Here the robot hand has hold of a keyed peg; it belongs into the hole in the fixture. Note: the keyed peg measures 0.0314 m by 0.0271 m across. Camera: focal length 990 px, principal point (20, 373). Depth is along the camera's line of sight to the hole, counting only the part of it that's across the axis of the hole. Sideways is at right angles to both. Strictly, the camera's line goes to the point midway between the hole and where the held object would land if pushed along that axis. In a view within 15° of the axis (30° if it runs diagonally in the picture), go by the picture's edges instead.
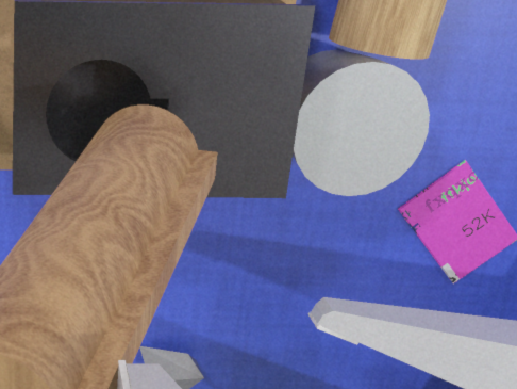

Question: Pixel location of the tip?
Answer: (145, 157)
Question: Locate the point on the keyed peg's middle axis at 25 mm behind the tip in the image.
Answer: (120, 199)
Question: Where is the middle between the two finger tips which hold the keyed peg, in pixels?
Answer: (20, 385)
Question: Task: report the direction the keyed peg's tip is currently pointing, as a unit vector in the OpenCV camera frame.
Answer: [0.33, -0.56, 0.76]
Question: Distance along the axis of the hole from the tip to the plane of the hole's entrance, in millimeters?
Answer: 23.8 mm
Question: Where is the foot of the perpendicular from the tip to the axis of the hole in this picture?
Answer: (105, 138)
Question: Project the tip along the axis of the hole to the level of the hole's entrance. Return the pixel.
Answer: (135, 131)
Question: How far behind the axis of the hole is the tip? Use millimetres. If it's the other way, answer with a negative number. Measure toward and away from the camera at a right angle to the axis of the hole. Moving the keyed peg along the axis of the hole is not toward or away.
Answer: 7.9
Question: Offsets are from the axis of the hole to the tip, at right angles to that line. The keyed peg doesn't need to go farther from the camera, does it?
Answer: No, it doesn't.
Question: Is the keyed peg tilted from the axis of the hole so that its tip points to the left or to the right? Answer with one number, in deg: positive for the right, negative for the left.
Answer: 21
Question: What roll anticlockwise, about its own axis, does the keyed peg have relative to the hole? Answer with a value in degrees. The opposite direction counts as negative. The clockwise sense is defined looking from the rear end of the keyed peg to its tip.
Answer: 1
